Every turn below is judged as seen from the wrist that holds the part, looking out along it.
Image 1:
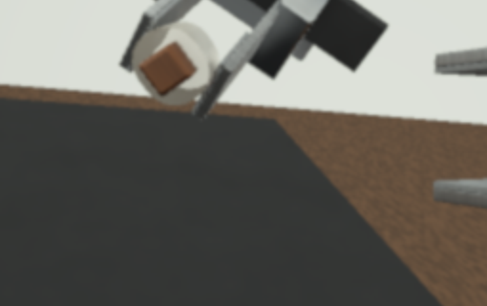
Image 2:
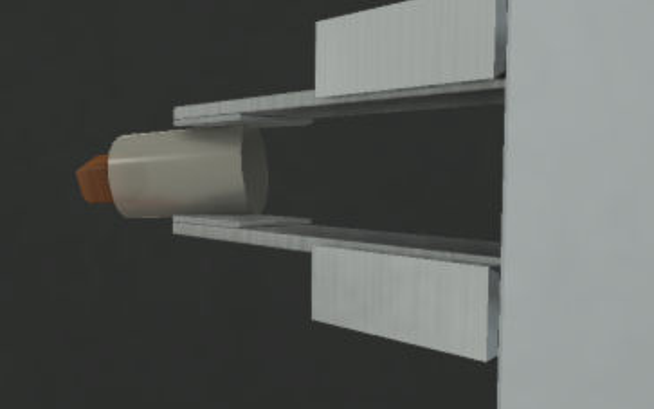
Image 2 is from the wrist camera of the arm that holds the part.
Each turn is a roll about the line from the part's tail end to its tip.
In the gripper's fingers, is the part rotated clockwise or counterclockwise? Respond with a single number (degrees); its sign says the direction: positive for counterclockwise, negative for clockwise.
21.6
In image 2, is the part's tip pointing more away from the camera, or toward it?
away
